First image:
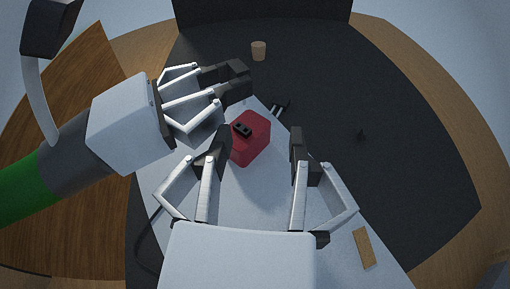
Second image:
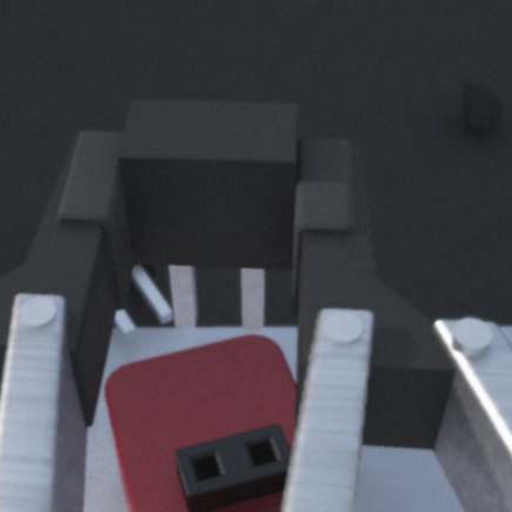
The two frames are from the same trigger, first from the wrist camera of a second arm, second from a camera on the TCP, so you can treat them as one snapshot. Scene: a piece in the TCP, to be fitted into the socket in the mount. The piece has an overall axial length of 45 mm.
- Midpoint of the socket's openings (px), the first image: (241, 127)
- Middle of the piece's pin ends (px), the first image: (241, 100)
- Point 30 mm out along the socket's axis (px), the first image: (239, 110)
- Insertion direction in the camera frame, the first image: [0.03, 0.56, 0.83]
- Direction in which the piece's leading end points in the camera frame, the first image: [0.03, 0.56, 0.83]
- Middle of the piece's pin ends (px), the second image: (219, 321)
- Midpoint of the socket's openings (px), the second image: (234, 458)
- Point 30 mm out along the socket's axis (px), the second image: (233, 373)
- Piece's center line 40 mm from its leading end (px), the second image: (211, 153)
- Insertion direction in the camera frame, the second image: [0.05, 0.69, 0.72]
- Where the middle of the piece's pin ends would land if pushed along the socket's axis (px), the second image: (224, 439)
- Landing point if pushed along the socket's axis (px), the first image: (244, 124)
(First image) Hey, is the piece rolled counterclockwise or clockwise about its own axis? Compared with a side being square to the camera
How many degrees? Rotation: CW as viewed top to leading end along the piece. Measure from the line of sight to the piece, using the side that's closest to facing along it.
Counterclockwise, 21.5°
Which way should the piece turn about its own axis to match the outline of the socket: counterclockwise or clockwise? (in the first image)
Counterclockwise
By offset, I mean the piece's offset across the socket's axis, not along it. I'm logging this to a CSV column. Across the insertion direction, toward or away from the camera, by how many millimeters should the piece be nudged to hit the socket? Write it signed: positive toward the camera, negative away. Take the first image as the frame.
3.9
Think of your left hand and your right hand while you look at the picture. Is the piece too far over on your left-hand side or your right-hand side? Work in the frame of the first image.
It's too far over on the right-hand side.
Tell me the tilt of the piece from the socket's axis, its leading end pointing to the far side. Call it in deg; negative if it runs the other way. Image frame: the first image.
-0.4
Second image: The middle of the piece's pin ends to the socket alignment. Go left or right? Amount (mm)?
Right, 2.2 mm
